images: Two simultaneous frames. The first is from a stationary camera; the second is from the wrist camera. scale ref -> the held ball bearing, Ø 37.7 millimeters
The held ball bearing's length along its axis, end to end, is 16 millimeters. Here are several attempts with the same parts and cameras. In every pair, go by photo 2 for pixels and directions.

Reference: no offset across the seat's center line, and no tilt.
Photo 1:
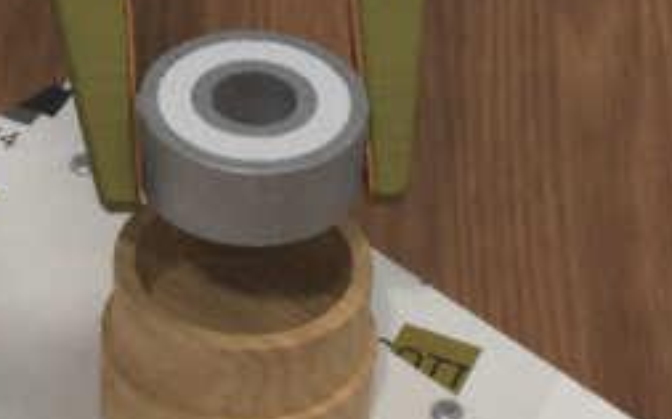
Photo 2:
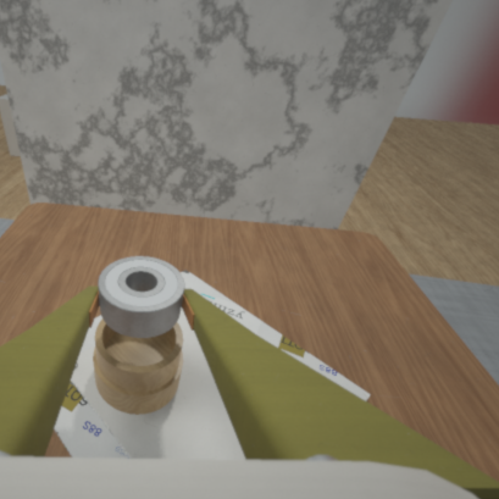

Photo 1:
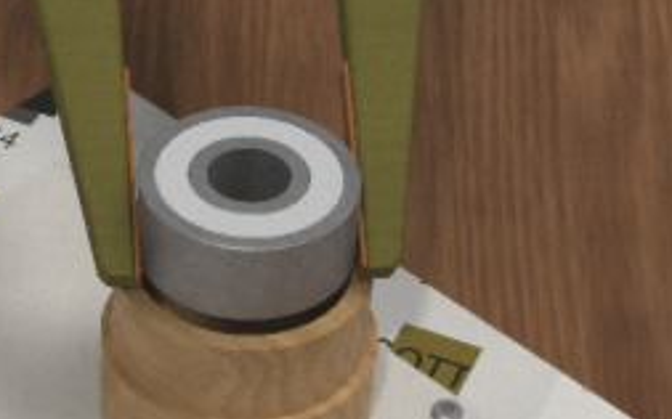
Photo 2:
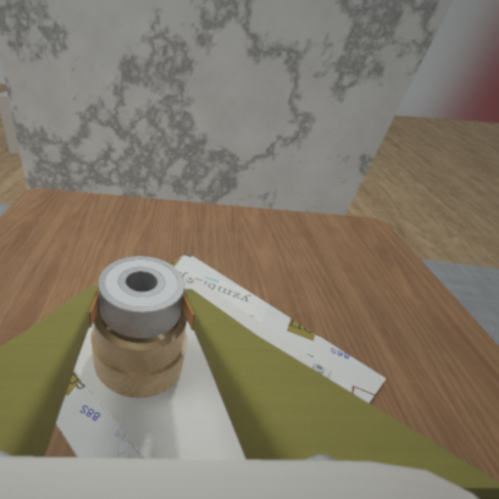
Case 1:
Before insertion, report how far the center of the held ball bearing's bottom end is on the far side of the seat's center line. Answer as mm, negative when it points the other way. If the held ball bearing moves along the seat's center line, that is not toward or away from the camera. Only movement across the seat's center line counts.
0.0

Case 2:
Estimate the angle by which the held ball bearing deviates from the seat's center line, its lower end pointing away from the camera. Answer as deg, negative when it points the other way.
0.1

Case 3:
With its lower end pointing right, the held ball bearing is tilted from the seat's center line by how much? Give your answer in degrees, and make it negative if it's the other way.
0.1
